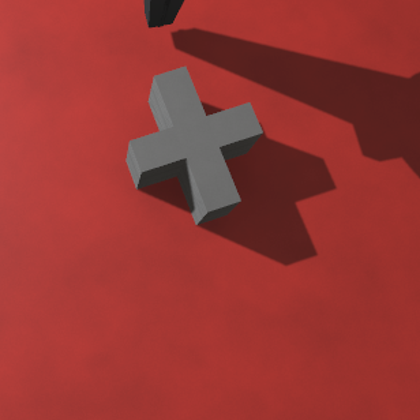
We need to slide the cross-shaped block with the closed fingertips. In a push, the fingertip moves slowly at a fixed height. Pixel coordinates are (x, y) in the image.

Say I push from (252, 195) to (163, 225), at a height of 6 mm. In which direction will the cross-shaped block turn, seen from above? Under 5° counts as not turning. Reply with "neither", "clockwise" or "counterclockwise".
clockwise
